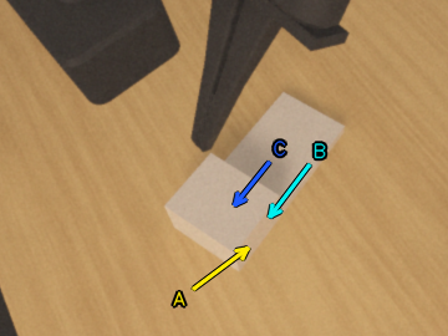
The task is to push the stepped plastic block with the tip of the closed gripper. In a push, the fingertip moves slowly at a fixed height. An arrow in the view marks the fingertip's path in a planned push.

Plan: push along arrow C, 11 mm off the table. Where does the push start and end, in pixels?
From [268, 162] to [235, 204]

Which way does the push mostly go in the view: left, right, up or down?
down

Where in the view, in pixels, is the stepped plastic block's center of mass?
[244, 191]

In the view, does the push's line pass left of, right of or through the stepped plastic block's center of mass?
Through it

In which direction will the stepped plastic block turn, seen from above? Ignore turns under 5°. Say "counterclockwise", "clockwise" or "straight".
straight
